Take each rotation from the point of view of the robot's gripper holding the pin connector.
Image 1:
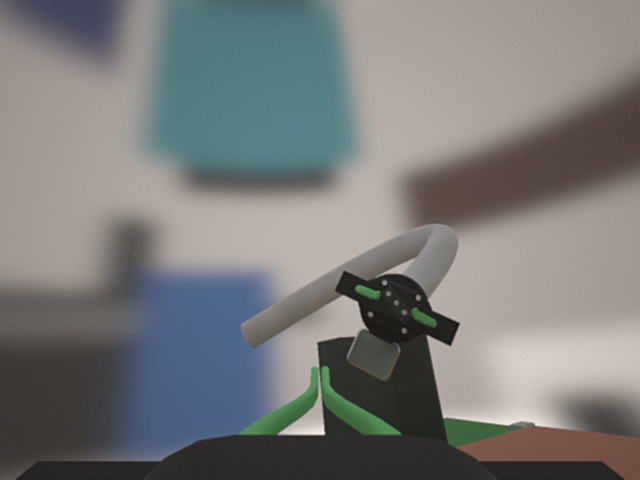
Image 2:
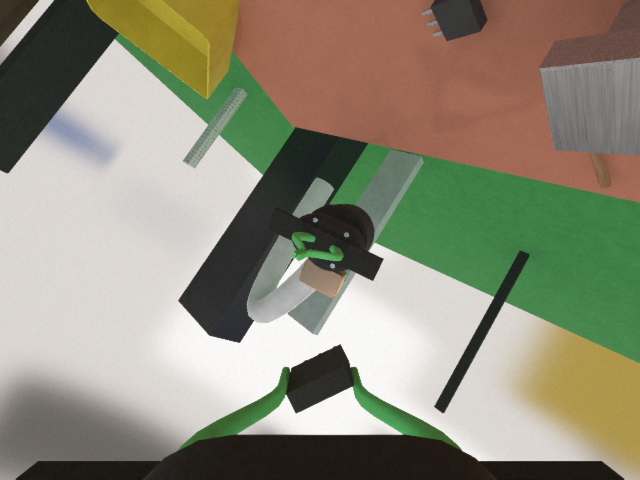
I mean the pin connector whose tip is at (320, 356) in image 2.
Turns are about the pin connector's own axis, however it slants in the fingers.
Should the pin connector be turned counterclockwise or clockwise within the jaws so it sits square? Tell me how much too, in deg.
clockwise, 26 deg
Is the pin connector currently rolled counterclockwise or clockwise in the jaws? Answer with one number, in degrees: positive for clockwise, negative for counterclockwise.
-26
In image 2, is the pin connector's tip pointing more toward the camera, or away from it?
away
